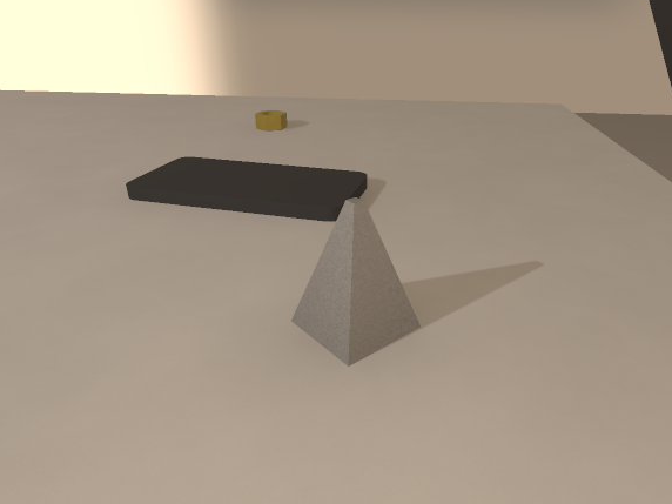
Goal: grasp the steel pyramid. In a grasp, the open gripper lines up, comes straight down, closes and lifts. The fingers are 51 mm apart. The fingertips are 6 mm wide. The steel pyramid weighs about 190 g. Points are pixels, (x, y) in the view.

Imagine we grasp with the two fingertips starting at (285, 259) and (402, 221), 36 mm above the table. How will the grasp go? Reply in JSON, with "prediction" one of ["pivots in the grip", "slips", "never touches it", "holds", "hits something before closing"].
{"prediction": "holds"}
